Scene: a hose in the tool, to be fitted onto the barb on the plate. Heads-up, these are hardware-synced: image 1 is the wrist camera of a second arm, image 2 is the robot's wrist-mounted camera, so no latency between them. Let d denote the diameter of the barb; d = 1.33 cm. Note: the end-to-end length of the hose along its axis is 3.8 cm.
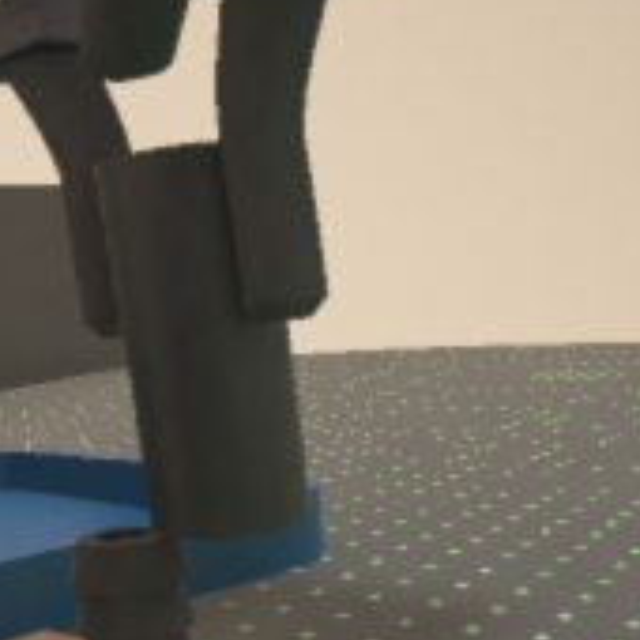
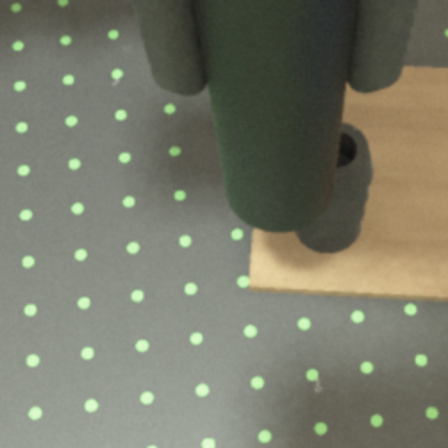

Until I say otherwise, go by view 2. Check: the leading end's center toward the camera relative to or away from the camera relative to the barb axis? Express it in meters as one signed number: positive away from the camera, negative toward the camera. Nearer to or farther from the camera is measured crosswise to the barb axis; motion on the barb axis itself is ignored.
-0.0076
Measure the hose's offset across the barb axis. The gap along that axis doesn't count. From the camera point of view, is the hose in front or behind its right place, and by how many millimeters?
In front, 7.6 mm
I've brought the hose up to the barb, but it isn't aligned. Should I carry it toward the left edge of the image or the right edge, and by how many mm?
The right edge, 8.6 mm
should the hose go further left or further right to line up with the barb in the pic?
further right
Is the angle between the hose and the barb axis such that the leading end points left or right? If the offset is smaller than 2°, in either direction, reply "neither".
neither
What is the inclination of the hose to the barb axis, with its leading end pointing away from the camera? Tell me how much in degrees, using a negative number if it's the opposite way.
-1
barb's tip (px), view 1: (124, 534)
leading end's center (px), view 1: (231, 519)
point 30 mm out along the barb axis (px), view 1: (84, 251)
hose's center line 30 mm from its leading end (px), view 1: (189, 230)
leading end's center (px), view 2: (279, 186)
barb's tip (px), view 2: (336, 149)
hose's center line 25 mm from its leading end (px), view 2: (276, 39)
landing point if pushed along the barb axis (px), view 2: (279, 188)
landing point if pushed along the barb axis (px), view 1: (232, 526)
